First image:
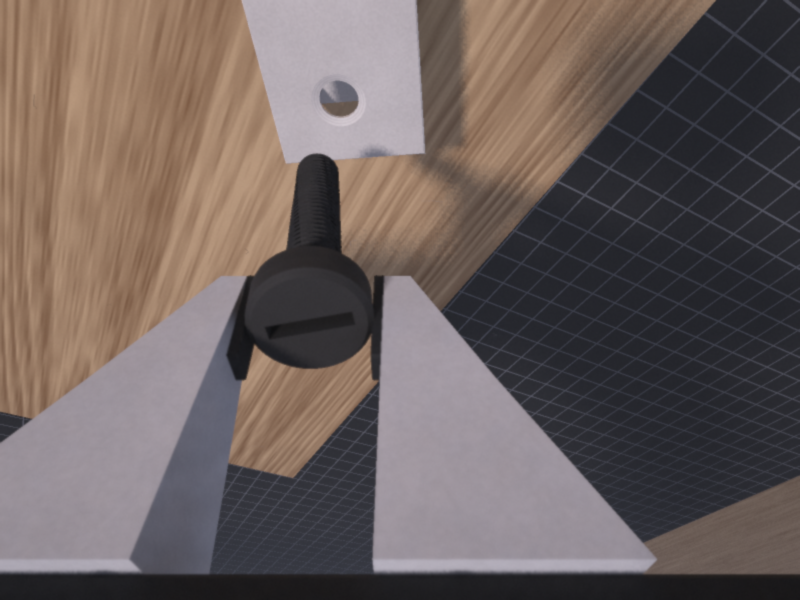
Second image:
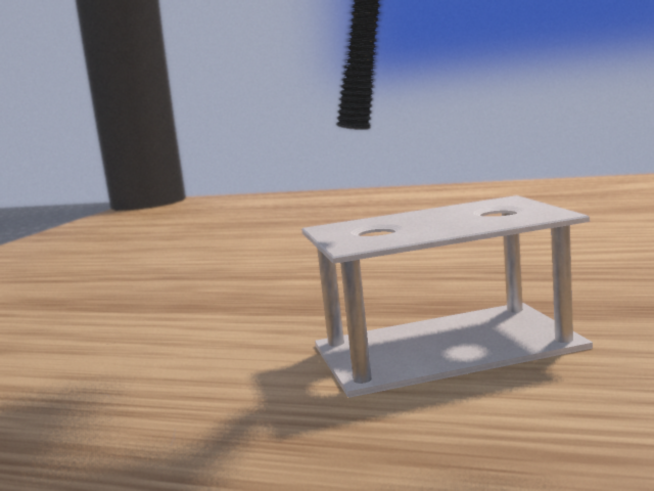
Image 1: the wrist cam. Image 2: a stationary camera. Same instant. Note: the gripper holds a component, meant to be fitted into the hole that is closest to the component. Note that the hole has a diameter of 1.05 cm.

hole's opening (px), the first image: [338, 101]
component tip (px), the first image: [318, 172]
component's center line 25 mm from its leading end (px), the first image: [315, 222]
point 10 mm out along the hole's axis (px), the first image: [335, 120]
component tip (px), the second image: [353, 127]
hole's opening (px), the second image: [376, 230]
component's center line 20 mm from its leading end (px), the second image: [361, 51]
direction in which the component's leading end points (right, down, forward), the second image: [-0.10, 0.95, 0.30]
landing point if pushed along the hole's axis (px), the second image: [363, 229]
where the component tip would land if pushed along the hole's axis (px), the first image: [329, 112]
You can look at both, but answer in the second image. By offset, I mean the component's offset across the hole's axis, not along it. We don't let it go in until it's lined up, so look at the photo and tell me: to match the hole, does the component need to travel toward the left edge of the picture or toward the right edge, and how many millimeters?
Toward the right edge, 4 mm
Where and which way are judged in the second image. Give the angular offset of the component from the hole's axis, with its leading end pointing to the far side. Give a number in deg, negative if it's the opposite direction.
3.9
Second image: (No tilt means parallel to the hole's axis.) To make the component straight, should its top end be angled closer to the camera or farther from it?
It should be angled farther from the camera.
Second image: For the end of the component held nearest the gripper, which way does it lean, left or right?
right
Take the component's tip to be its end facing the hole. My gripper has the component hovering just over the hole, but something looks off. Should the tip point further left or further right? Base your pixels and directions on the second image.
Further right.
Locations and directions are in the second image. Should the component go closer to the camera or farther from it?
Closer
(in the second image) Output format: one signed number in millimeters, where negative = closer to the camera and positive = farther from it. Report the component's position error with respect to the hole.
2
